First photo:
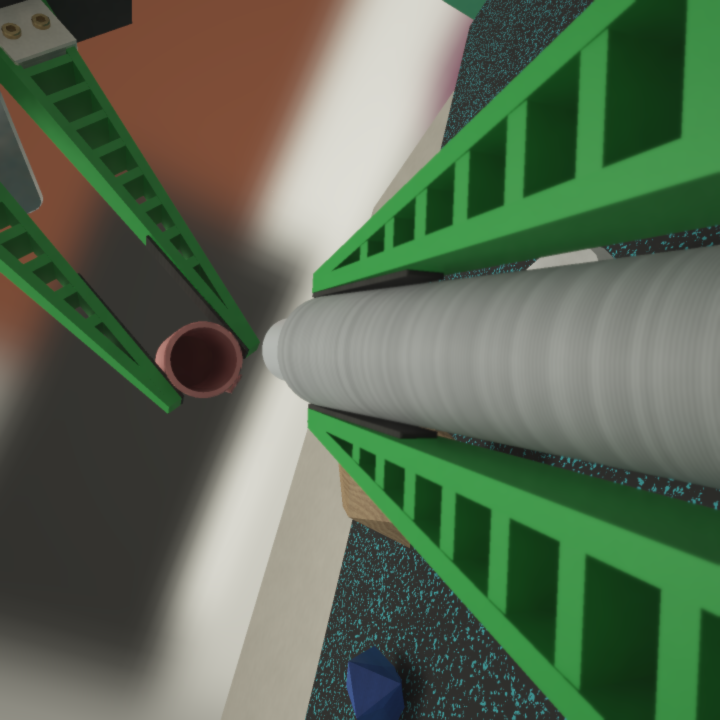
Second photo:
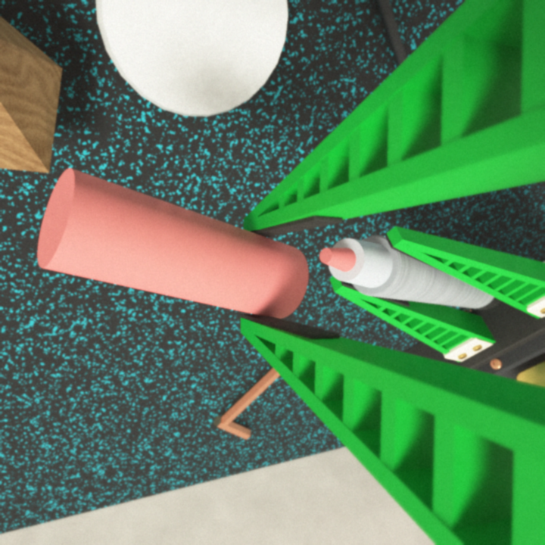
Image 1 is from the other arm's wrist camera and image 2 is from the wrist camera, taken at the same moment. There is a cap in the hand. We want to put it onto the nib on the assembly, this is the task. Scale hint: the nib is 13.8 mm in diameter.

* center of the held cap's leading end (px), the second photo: [283, 282]
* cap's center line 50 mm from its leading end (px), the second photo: [66, 220]
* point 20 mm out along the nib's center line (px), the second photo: [275, 245]
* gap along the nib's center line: 19 mm

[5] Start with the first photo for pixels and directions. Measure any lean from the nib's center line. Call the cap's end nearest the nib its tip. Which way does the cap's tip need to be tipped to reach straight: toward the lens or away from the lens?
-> Away from the lens, by 10.3°.
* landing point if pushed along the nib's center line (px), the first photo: [231, 362]
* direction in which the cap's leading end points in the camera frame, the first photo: [0.35, -0.01, -0.94]
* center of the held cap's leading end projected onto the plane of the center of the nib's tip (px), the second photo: [331, 288]

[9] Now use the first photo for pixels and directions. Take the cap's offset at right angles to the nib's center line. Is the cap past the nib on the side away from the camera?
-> No

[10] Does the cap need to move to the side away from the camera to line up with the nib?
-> Yes
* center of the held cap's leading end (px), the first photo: [204, 359]
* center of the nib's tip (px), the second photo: [325, 255]

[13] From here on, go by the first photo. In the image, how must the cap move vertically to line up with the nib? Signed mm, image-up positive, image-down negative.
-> +3 mm

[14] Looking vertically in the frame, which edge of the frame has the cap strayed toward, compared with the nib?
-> The bottom edge
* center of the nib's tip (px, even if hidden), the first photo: [273, 349]

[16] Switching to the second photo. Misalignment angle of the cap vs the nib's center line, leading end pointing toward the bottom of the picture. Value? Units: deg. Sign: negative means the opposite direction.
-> 6.2

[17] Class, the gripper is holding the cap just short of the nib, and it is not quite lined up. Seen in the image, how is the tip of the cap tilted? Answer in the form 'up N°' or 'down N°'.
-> down 6.2°

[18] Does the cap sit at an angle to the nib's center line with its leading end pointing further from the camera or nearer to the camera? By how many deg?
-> nearer, 8.4°

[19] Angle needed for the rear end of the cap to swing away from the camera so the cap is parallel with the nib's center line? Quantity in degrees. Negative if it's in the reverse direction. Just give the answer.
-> -8.4
